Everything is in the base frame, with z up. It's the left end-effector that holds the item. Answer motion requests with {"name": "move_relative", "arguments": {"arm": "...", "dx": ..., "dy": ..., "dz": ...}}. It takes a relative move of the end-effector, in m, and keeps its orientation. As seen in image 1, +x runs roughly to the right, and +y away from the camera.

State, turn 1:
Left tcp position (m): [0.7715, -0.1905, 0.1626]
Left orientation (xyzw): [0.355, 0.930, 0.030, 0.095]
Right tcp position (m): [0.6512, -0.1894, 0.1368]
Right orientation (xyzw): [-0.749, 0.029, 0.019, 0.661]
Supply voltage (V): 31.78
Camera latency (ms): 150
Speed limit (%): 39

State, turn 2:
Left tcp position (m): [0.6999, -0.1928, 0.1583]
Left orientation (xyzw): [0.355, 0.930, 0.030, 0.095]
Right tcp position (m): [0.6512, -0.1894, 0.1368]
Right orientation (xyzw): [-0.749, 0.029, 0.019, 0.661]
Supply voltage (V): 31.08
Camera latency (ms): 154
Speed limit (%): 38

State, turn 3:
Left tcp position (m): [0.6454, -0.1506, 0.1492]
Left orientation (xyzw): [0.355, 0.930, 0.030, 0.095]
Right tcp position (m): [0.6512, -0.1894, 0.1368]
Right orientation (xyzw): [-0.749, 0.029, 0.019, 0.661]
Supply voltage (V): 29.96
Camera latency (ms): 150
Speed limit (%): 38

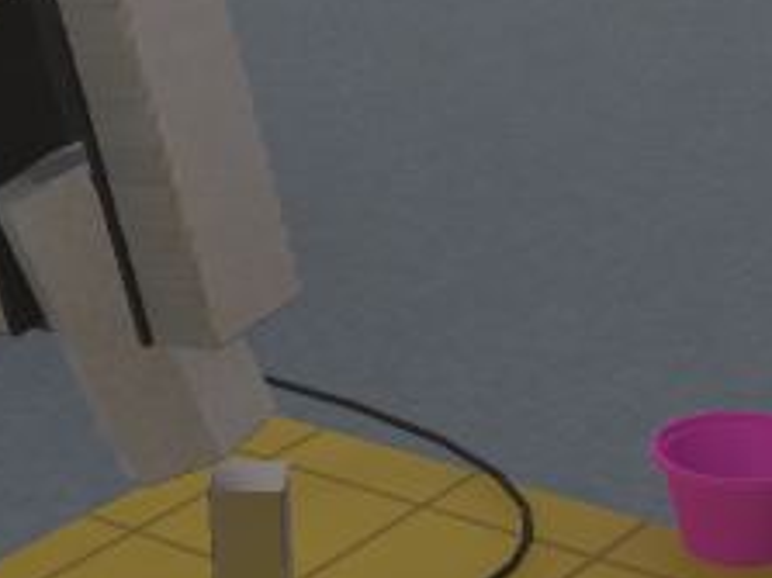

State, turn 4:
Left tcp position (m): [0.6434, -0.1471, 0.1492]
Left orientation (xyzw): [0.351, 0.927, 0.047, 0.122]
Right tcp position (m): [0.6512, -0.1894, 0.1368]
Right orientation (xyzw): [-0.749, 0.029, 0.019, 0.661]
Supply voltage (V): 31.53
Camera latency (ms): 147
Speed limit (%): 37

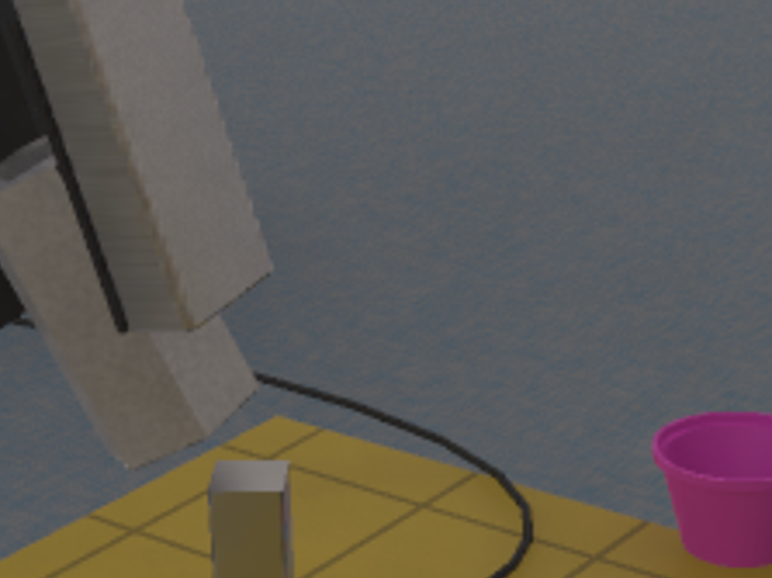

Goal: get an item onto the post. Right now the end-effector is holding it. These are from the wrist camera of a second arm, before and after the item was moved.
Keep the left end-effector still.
{"name": "move_relative", "arguments": {"arm": "left", "dx": 0.0000, "dy": 0.0000, "dz": 0.0000}}

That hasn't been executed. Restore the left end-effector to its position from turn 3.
{"name": "move_relative", "arguments": {"arm": "left", "dx": 0.0020, "dy": -0.0035, "dz": 0.0000}}

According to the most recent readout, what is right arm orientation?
[-0.749, 0.029, 0.019, 0.661]
